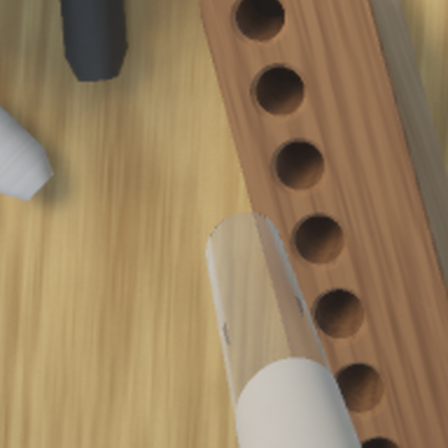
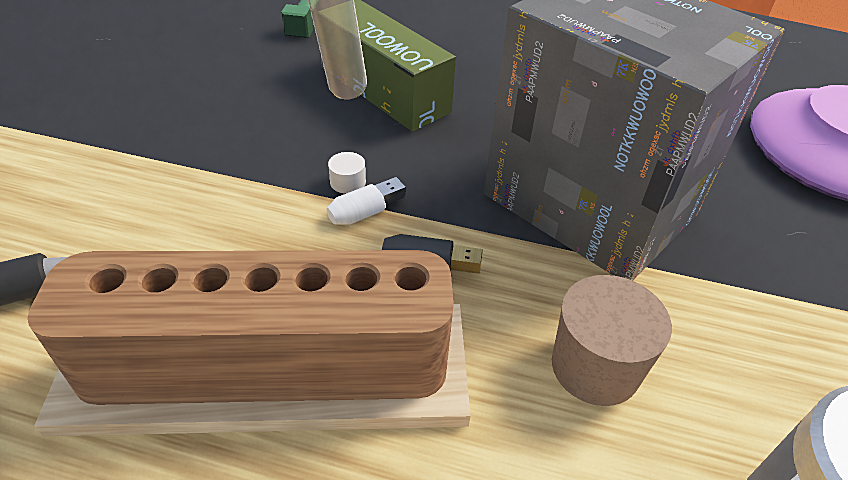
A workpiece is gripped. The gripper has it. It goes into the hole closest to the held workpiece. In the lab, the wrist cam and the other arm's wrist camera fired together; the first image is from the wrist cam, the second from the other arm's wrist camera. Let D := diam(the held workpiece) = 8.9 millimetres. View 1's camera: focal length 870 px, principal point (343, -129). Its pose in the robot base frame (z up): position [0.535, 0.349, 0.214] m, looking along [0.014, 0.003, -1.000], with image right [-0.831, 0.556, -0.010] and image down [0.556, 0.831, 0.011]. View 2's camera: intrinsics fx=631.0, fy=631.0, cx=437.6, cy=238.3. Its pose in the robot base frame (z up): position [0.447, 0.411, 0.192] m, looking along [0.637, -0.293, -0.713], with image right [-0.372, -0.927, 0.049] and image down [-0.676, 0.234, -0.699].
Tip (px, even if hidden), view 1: (242, 245)
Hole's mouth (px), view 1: (279, 92)
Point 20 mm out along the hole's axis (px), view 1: (270, 123)
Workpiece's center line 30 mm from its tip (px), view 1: (287, 404)
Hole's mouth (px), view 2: (361, 276)
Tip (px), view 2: (348, 86)
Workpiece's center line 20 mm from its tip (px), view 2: (334, 15)
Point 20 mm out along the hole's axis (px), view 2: (358, 230)
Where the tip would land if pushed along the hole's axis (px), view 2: (360, 279)
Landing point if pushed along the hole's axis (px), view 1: (286, 92)

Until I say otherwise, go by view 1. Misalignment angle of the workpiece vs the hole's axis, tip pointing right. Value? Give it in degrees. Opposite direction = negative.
-14

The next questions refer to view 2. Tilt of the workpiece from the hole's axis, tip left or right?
Right

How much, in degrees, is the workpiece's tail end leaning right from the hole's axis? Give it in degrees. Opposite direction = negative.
-6
